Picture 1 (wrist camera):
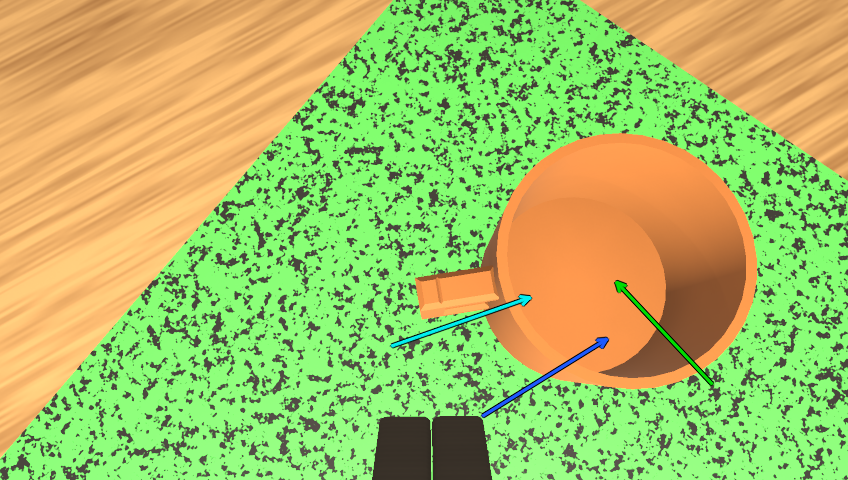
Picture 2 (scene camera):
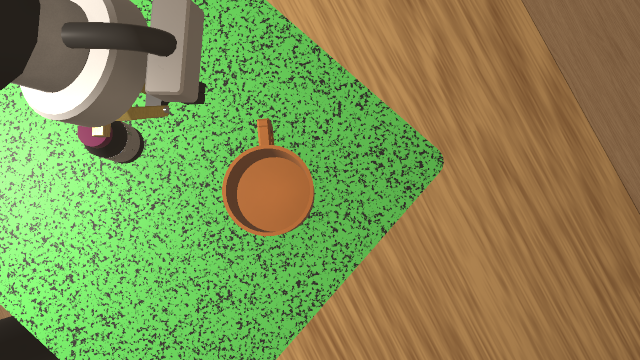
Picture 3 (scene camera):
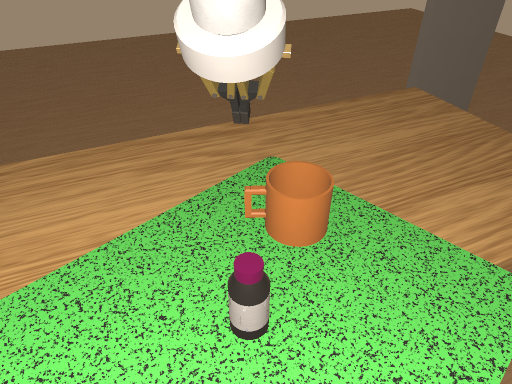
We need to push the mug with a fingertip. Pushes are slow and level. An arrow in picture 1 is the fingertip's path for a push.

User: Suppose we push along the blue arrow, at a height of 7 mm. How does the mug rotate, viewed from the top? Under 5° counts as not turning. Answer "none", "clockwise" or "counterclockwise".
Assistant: counterclockwise

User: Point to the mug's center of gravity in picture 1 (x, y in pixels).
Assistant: (578, 277)
